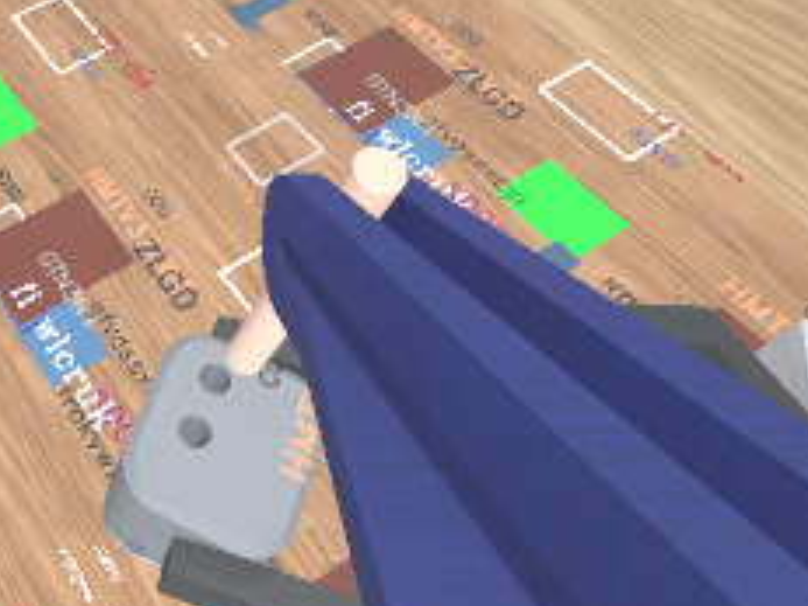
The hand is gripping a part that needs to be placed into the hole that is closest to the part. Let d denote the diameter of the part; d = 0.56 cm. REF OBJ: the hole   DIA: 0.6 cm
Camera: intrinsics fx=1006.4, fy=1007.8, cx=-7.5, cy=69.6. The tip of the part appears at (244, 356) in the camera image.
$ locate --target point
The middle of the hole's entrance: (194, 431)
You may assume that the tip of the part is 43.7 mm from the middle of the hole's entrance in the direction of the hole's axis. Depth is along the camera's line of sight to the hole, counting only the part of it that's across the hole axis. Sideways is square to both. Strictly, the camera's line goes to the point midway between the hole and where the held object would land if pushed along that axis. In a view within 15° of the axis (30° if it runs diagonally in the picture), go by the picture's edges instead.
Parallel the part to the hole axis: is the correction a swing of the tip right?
Yes
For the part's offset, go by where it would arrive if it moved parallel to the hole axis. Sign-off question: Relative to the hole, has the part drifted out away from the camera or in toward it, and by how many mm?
In toward the camera, 1.9 mm
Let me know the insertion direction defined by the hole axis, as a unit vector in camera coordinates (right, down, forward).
[-0.01, 0.59, 0.81]
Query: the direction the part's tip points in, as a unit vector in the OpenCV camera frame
[-0.04, 0.57, 0.82]
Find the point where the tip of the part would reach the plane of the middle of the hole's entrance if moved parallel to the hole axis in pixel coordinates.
(193, 443)
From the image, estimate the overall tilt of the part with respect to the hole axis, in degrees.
2°
